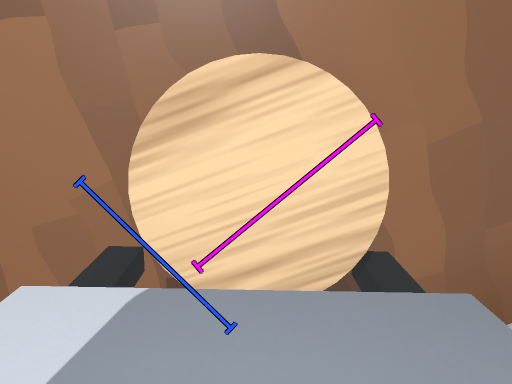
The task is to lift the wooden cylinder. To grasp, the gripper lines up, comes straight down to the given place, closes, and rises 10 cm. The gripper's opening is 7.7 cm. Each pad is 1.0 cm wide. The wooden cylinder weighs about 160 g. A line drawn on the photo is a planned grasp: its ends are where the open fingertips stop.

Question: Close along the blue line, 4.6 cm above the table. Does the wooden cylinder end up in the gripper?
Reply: No.
